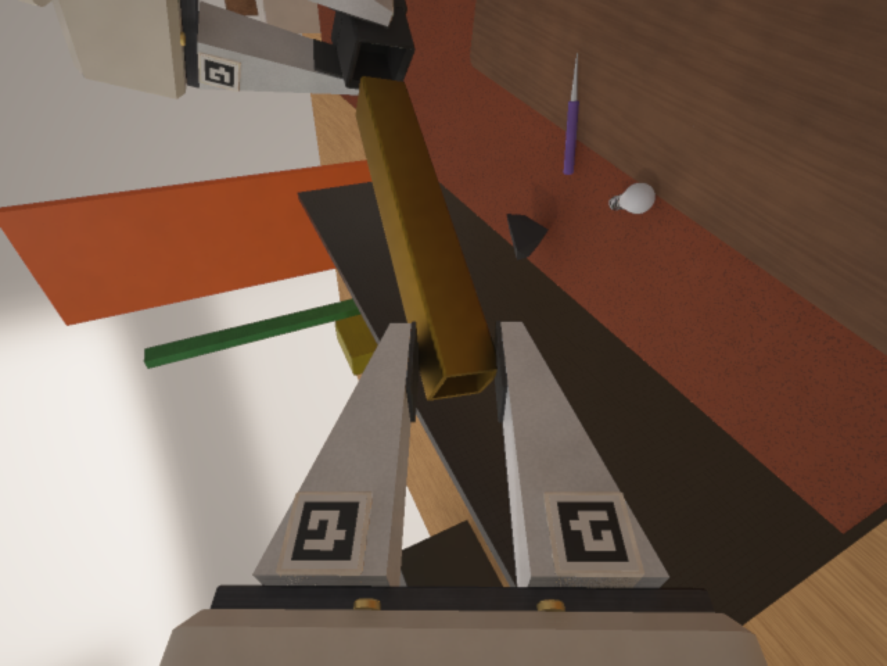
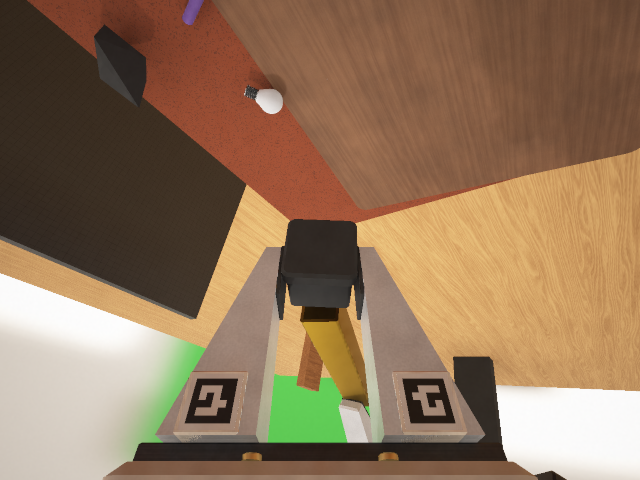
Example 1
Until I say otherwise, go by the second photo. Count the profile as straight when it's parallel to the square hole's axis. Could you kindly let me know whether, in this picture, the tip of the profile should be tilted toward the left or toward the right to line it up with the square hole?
The tip should be tilted toward the right.

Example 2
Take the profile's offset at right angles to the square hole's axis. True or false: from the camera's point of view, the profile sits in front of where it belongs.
True

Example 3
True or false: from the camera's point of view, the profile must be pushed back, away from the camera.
True

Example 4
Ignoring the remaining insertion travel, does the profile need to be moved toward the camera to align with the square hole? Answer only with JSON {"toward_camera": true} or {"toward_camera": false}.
{"toward_camera": false}

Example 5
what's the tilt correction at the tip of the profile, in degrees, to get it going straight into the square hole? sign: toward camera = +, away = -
+5°

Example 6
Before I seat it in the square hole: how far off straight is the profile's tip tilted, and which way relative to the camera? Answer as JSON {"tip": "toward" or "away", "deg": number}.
{"tip": "away", "deg": 5}

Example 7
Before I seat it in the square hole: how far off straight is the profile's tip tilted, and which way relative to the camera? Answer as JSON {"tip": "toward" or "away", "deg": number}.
{"tip": "away", "deg": 5}
